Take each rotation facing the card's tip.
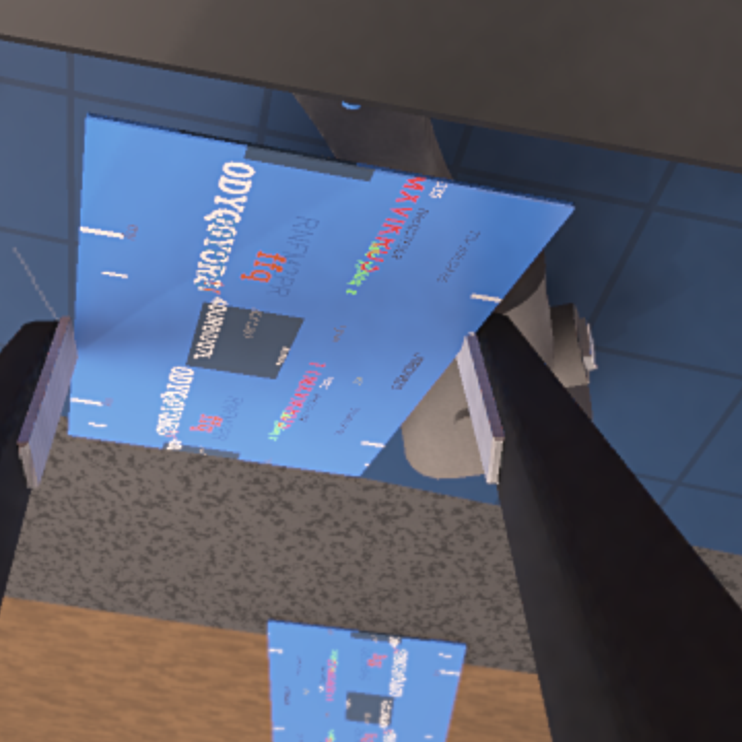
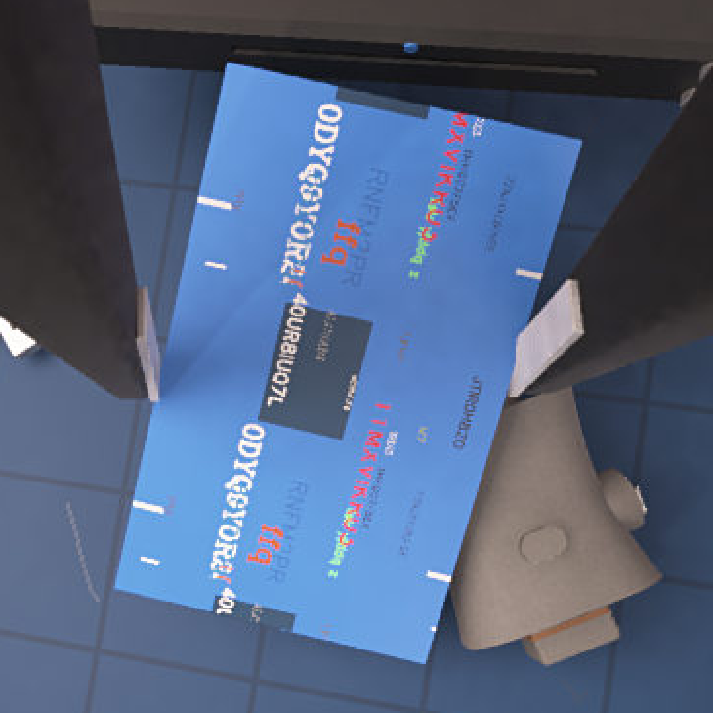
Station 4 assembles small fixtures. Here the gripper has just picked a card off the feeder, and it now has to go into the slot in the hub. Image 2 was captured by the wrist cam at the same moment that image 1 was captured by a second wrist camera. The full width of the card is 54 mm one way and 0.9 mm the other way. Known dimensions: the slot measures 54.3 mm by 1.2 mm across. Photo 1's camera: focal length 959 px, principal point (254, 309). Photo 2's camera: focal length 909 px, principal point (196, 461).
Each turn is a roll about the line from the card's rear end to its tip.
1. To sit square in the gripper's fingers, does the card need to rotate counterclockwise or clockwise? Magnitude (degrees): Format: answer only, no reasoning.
counterclockwise, 4°
